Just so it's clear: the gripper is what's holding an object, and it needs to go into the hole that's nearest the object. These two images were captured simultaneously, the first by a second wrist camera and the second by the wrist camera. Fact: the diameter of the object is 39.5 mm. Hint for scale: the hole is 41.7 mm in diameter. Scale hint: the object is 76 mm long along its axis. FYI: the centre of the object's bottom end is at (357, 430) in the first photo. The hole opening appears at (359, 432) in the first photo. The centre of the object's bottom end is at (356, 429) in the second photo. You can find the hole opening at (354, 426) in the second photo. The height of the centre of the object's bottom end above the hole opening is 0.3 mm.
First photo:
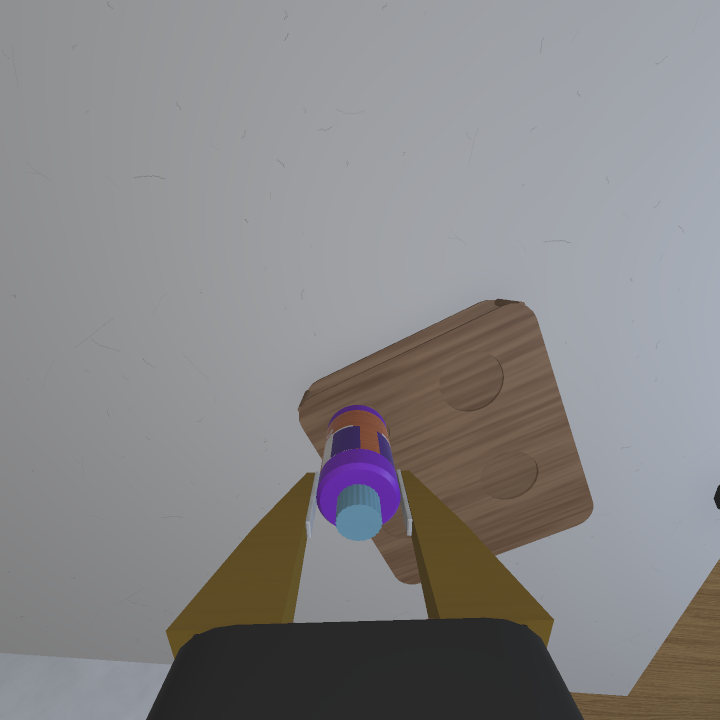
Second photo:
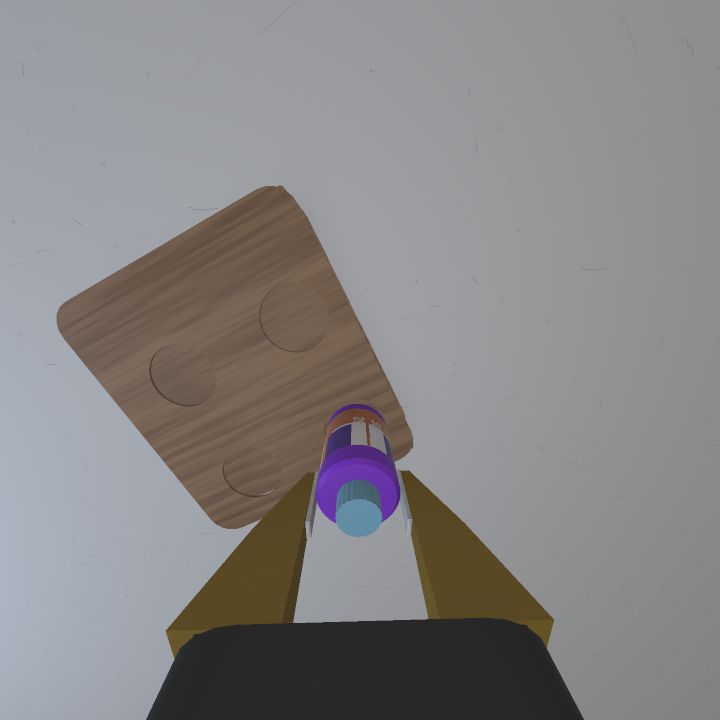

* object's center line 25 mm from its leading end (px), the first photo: (357, 451)
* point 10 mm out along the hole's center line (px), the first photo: (359, 440)
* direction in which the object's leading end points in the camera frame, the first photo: [-0.01, -0.30, 0.95]
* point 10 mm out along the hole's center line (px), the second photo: (354, 434)
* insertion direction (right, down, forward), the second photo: [-0.01, -0.29, 0.96]
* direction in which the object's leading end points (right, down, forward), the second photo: [-0.01, -0.28, 0.96]
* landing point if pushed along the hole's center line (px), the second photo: (356, 429)
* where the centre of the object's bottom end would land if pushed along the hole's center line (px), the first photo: (357, 429)
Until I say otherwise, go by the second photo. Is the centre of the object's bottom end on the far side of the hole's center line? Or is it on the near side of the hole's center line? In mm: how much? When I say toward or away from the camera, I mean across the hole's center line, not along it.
1.9 mm to the far side
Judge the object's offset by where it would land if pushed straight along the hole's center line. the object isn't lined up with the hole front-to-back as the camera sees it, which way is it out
back, away from the camera
